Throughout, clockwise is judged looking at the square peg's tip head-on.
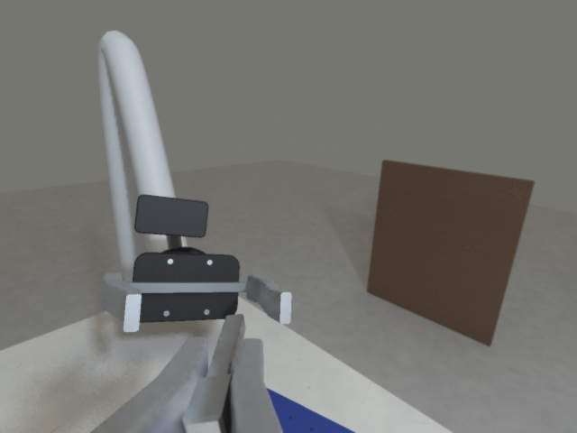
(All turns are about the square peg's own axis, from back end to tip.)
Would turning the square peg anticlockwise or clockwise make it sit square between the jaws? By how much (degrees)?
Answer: 10° anticlockwise
